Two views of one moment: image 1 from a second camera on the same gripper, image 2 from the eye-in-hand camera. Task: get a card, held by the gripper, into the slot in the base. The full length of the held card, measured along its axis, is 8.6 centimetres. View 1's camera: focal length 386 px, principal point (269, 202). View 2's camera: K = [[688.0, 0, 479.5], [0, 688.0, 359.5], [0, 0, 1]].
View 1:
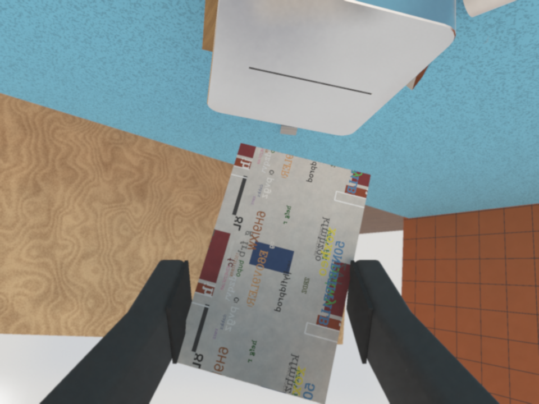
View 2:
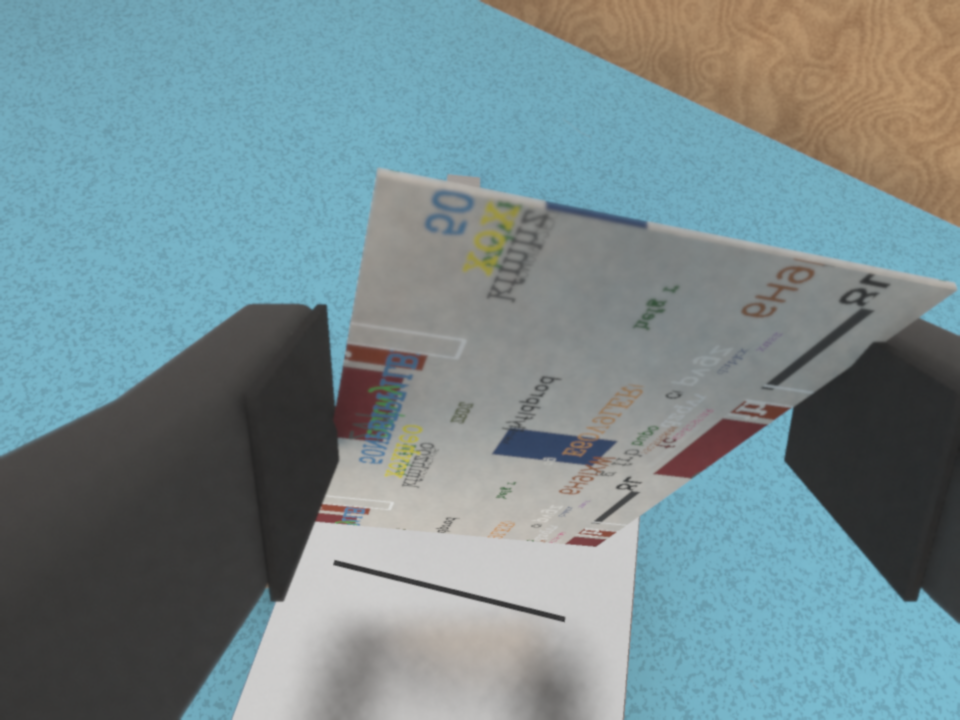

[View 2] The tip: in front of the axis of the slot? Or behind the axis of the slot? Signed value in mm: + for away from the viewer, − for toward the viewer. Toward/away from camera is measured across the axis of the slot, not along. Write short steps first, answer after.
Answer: View 2: tip at (461, 532), slot at (448, 590)
View 1: tip at (305, 158), slot at (312, 81)
Let g be the gap along the axis, d the offset away from view 2's camera, and s the offset to the right in view 2
s ≈ -0.3 mm
In view 2 it looks 10.6 mm out along the axis: 0.28 g + 0.96 d = 10.6
In view 1 it looks 30.0 mm out along the axis: 0.86 g + 0.5 d - 0.14 s = 30.0
Solving: g = 34.2 mm, d = 1.1 mm
So: 1.1
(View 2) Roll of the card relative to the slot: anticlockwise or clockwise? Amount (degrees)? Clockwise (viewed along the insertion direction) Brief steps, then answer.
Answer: Across its tip, its midline runs from (323, 520) to (588, 544)
Matched to the slot, that would run from (330, 493) to (588, 571)
So it's rolled about 12° anticlockwise
So: anticlockwise, 12°
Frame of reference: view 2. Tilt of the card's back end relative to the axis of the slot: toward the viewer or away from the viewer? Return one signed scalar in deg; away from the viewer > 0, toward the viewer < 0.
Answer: -1
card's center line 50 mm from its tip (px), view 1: (274, 280)
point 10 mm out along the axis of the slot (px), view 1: (310, 102)
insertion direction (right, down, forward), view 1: [0.11, -0.97, 0.23]
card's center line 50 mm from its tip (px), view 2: (551, 417)
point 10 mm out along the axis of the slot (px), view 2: (452, 577)
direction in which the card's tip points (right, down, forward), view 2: [-0.25, 0.50, 0.83]
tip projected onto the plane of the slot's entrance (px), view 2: (448, 585)
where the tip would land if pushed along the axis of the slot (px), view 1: (312, 82)
